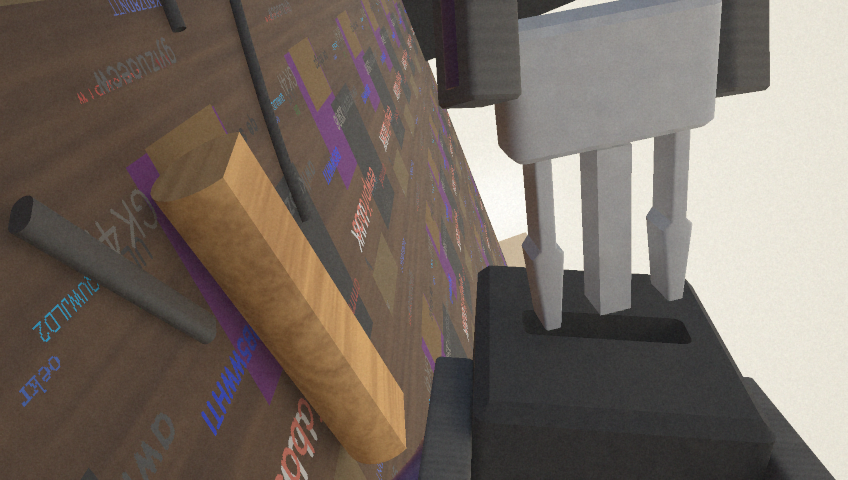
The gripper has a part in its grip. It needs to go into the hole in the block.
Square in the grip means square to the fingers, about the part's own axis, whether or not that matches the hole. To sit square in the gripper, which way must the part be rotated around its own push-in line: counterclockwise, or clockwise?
It must be rotated counterclockwise, by 9 degrees.
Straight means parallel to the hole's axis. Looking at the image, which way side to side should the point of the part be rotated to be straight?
Left
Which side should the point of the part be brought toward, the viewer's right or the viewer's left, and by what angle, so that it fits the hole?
The viewer's left, 8°
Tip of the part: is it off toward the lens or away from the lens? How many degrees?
Away from the lens, 6°
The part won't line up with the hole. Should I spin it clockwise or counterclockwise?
Spin it 16° clockwise.
